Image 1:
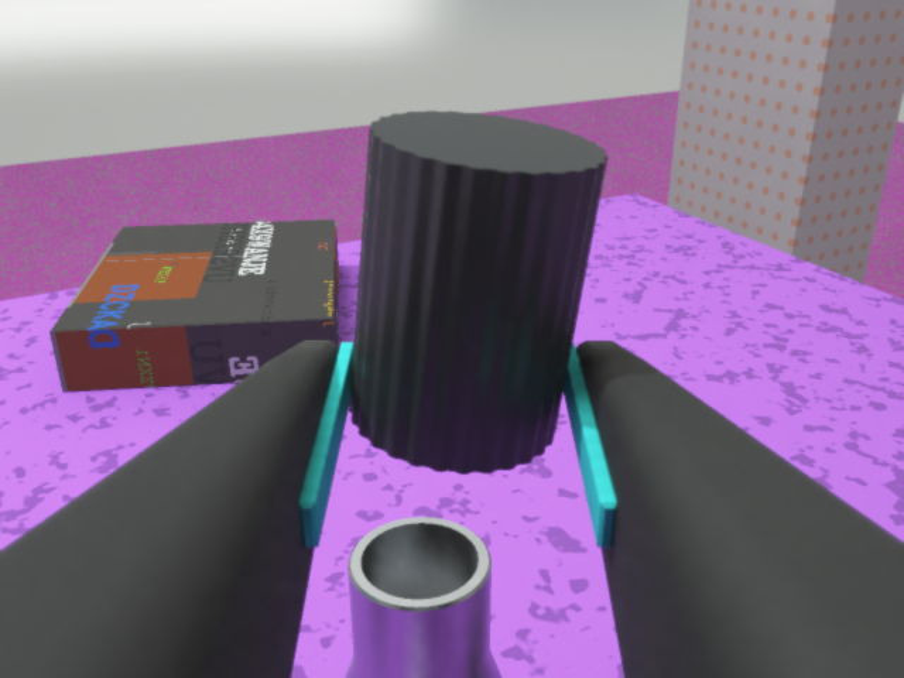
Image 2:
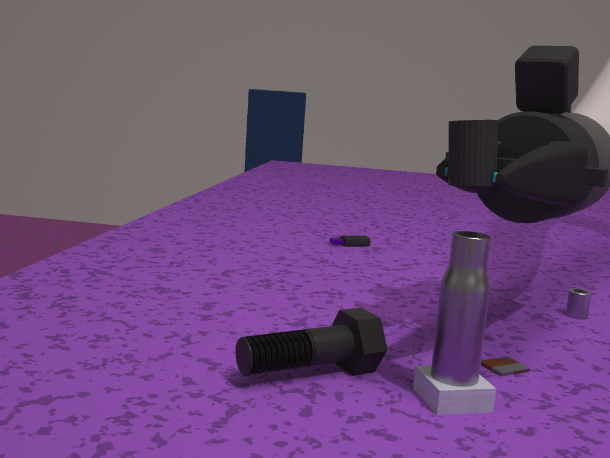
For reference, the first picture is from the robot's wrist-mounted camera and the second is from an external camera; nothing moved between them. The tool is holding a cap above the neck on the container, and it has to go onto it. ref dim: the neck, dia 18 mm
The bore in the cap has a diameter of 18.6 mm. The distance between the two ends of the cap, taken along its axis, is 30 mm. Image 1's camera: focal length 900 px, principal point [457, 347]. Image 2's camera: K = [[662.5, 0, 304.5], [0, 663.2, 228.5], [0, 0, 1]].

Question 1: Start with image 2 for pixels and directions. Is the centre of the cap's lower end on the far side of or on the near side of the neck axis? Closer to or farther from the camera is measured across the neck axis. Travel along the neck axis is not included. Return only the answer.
Far side

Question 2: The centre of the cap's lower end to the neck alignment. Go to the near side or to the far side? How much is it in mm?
Near side, 5.5 mm

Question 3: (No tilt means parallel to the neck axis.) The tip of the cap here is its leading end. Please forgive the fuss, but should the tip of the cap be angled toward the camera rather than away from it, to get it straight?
No

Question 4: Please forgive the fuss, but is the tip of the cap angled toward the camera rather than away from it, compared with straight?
Yes

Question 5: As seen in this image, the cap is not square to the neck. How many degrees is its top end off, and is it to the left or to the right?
6 degrees, to the left

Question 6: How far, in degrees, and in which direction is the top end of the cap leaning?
6° to the left

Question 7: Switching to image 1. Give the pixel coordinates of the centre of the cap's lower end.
[452, 415]

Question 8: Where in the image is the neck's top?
[419, 558]

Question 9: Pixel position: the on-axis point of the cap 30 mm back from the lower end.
[488, 143]

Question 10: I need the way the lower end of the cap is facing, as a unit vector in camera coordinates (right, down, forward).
[-0.11, 0.89, 0.44]

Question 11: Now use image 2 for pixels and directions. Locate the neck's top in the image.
[471, 234]

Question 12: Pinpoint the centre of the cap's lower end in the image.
[472, 184]

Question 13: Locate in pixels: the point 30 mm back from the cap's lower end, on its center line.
[472, 121]

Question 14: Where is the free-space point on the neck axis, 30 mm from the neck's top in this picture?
[478, 172]

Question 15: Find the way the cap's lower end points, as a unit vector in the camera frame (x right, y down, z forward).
[0.02, 0.99, 0.12]

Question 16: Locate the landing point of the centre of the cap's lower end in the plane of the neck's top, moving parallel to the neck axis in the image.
[466, 232]

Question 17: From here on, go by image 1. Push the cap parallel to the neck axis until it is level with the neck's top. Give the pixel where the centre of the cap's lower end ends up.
[453, 581]
